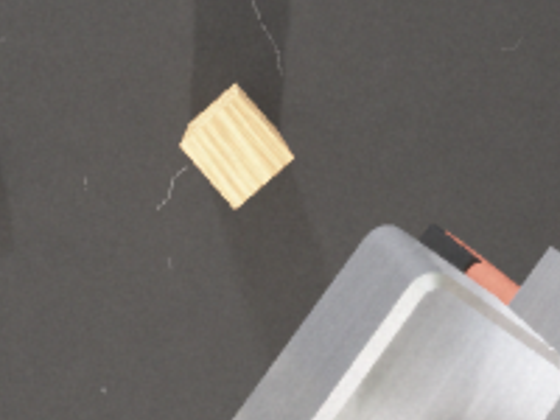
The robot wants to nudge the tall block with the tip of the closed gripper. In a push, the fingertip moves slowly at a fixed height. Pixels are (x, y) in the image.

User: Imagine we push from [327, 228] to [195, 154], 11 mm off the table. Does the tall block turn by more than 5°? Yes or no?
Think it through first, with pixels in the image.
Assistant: In the image, it goes mostly left.
The center of mass is at [235, 138]. Projected to the push's height, it's at [234, 130].
The push's line passes below the center of mass.
Pushing left, below the center of mass, turns it clockwise.
Answer: Yes
